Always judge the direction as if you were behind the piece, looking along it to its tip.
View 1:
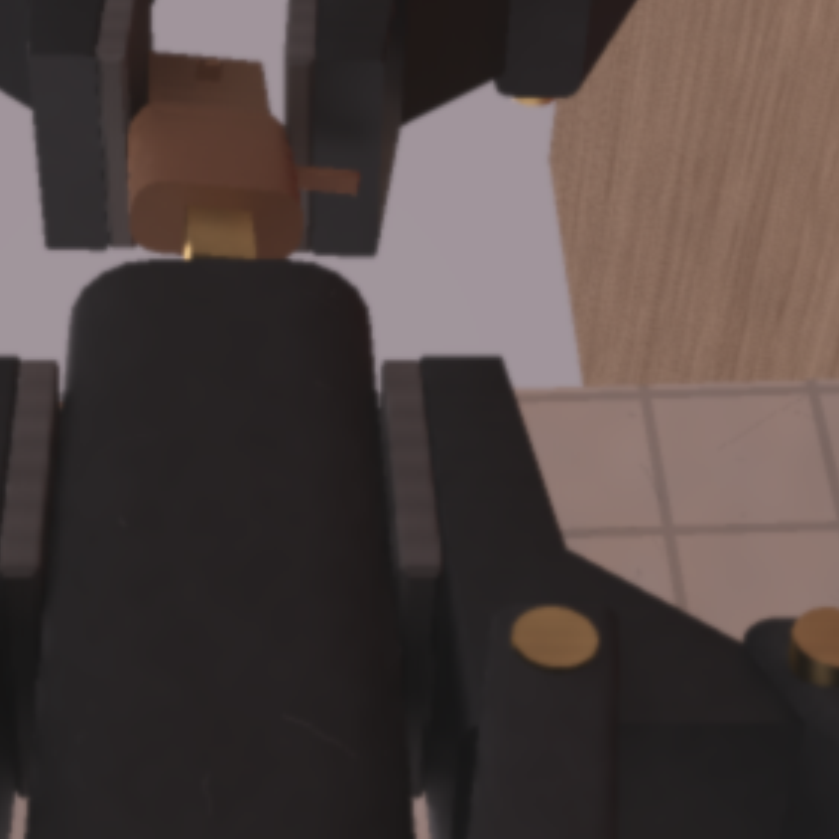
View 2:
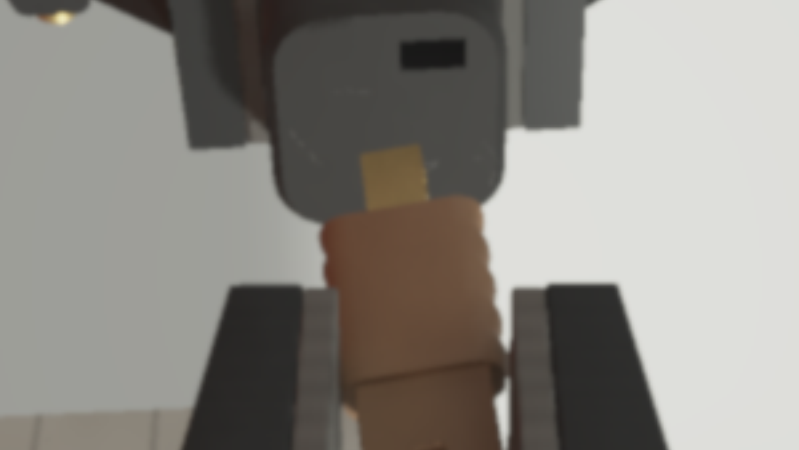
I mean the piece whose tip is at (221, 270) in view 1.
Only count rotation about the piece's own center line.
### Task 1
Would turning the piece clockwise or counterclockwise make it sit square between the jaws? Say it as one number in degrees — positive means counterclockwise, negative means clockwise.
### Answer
-7
